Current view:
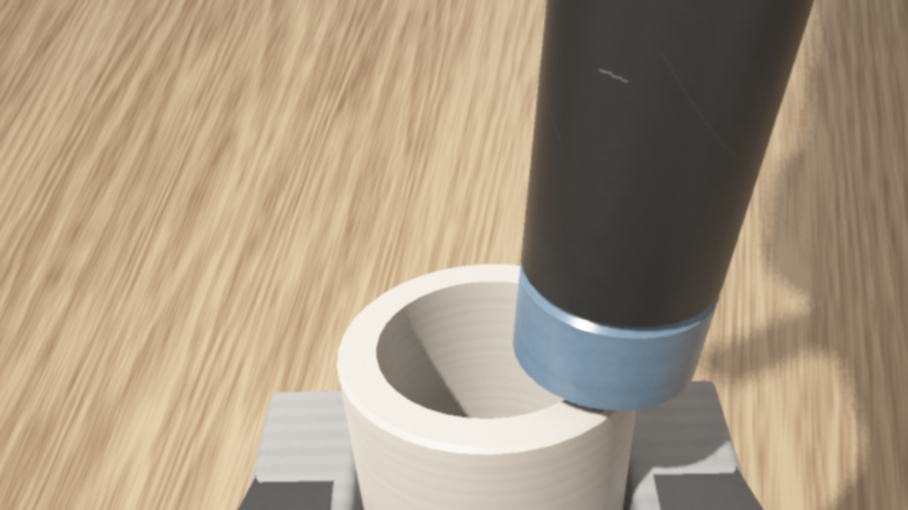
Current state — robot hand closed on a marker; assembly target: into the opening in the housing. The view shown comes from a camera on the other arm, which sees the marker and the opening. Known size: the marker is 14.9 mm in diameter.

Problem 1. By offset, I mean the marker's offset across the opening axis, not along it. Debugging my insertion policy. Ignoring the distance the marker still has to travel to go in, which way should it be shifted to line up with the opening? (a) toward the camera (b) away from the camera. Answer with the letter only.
b
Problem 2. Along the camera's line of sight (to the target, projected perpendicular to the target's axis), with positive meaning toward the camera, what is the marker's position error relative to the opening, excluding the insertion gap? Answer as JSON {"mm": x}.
{"mm": 2.3}
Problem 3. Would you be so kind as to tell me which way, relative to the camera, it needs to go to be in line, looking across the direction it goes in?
Away from the camera
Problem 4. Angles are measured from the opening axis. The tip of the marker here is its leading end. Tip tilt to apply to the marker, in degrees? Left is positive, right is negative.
-5°
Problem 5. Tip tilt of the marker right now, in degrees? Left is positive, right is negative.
+5°
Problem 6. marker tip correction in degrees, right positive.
5
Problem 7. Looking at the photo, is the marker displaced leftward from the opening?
No
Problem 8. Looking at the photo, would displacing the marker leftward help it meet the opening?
Yes
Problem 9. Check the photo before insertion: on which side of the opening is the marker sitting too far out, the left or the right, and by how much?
The right, 9.6 mm
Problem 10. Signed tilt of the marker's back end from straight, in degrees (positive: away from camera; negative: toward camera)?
-2°
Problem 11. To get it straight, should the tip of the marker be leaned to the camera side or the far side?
Lean it 2° to the camera side.
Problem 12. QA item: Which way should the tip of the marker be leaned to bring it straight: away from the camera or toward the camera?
The tip should be leaned 2° toward the camera.
